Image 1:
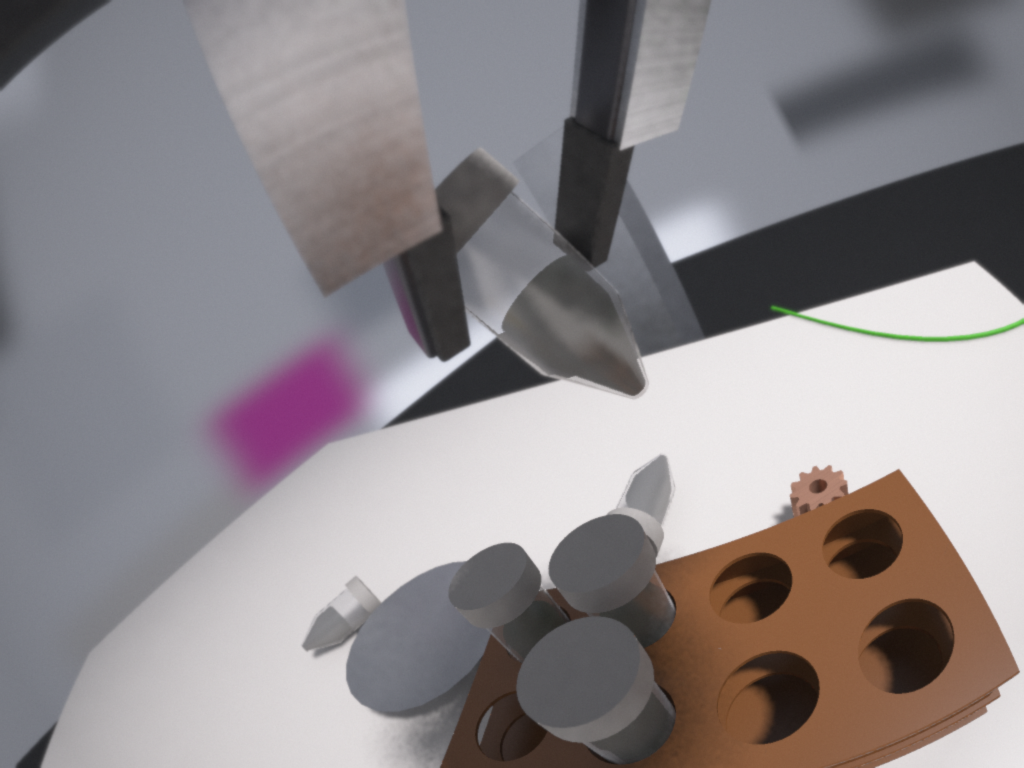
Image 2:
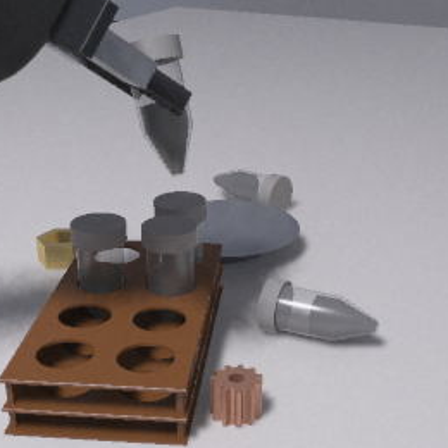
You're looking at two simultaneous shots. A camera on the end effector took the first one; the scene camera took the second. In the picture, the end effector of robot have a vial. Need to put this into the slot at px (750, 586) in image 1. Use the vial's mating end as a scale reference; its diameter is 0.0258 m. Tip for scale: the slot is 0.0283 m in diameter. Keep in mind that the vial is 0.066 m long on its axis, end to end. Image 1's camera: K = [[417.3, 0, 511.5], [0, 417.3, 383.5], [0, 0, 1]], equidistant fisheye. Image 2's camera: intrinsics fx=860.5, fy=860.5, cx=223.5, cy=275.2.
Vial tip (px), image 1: [638, 388]
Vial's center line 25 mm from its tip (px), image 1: [571, 324]
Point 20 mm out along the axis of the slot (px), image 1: [739, 548]
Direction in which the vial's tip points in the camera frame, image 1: [0.74, 0.58, 0.34]
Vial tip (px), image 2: [178, 175]
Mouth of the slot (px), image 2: [159, 318]
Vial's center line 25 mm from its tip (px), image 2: [166, 125]
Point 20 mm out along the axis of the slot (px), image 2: [158, 284]
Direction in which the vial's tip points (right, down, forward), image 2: [0.22, 0.96, 0.15]
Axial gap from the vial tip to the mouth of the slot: 75.4 mm
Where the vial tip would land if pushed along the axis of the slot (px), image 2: [181, 310]
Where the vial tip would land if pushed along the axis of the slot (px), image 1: [717, 572]
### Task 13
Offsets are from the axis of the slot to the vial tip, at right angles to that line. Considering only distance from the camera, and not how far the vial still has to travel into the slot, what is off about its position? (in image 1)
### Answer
It is too far from the camera
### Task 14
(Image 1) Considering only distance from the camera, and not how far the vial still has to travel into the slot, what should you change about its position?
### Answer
Move it closer to the camera
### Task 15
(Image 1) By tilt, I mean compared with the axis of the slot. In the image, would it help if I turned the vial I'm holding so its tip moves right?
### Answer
No
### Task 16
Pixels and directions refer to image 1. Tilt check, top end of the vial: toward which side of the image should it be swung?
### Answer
Right
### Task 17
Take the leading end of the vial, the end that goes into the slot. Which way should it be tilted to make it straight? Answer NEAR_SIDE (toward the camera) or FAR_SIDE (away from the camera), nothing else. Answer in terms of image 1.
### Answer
NEAR_SIDE
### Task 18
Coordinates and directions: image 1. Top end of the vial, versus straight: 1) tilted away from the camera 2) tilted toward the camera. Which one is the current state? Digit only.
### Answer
2
